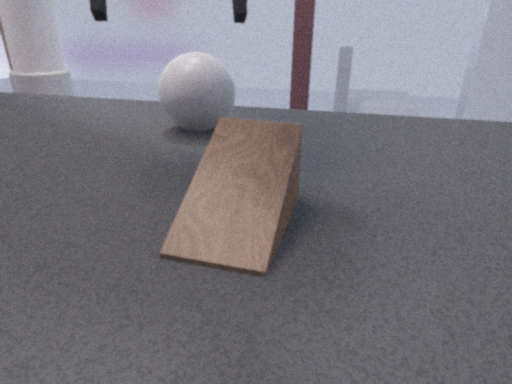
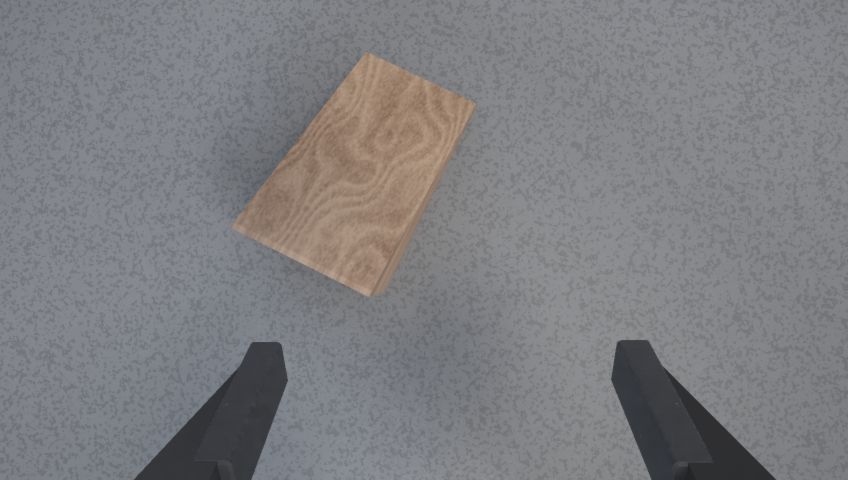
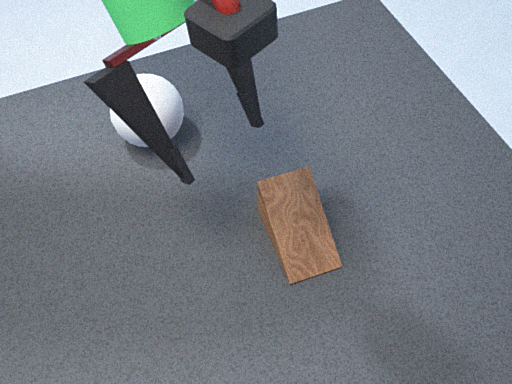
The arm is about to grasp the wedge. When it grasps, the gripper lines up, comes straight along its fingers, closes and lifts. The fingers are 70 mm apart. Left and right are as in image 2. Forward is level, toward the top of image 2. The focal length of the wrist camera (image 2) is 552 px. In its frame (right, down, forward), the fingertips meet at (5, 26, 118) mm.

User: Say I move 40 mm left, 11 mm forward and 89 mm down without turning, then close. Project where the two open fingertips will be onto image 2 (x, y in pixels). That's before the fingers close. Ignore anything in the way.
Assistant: (250, 295) and (434, 293)

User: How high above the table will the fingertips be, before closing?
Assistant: 11 mm

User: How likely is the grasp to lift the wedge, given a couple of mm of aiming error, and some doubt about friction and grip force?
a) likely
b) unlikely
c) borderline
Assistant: b

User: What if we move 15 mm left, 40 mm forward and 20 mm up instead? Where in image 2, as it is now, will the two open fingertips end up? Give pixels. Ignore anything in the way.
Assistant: (175, 158) and (556, 151)

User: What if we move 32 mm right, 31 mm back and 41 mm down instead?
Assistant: (438, 450) and (687, 450)

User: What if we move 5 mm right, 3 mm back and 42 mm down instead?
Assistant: (345, 349) and (588, 347)

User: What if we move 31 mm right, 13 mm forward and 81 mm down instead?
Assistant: (435, 289) and (631, 287)

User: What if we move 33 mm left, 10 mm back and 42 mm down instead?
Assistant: (216, 371) and (455, 371)

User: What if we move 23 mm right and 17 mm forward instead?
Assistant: (390, 282) and (720, 278)

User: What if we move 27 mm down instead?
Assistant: (315, 345) and (581, 343)

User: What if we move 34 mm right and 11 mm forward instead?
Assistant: (441, 310) and (774, 308)
